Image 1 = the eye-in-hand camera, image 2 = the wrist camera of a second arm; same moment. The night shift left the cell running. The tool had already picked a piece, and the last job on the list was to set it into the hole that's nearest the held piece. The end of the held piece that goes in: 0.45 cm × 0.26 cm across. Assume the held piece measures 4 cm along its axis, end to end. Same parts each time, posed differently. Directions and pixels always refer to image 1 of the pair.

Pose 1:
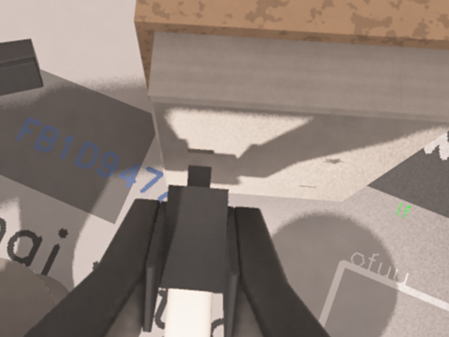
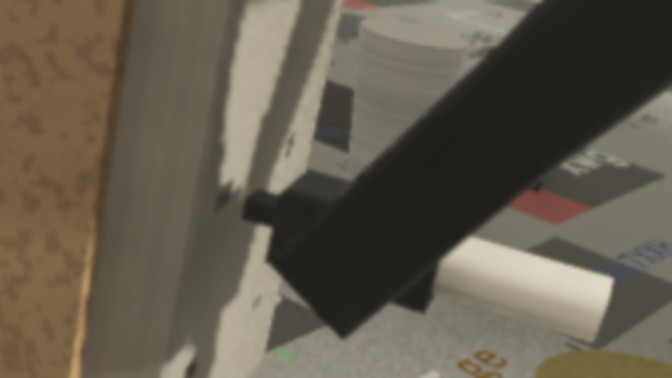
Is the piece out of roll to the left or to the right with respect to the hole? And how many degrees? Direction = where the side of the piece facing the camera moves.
0°

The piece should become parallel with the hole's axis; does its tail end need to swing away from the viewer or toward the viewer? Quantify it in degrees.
0°

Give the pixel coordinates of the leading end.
(199, 167)

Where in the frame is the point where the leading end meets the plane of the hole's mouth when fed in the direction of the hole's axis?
(201, 151)

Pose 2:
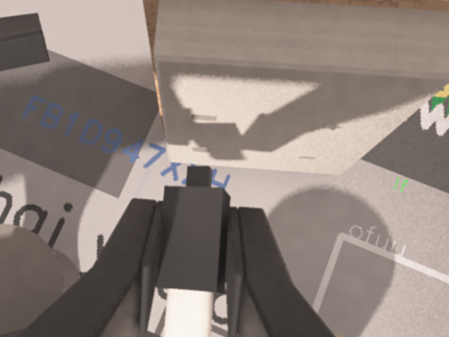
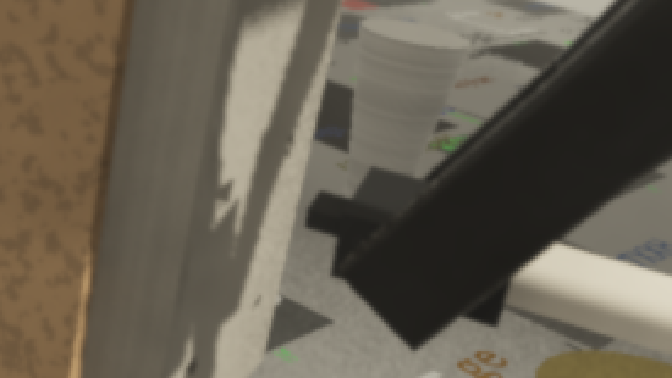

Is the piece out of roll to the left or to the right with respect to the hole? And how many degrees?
left, 13°

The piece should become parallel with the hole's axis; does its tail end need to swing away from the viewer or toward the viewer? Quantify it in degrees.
0°

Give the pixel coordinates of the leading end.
(200, 167)

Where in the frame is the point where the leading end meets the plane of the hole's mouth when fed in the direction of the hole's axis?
(203, 115)

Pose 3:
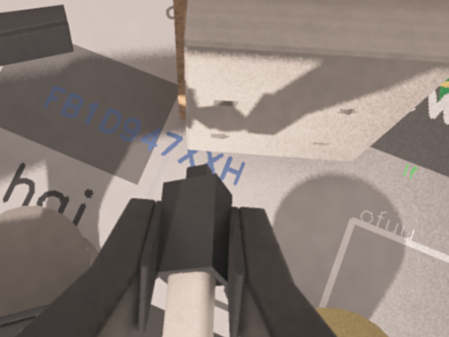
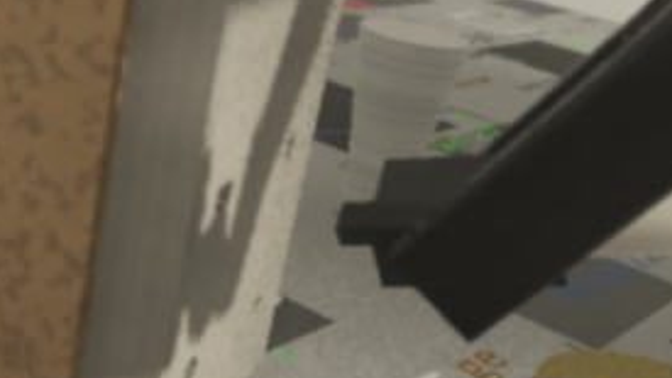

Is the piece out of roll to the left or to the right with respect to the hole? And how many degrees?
left, 25°

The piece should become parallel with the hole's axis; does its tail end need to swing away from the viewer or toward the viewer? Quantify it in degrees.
away, 19°

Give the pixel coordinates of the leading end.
(199, 168)

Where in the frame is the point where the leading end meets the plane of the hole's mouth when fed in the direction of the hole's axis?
(204, 97)
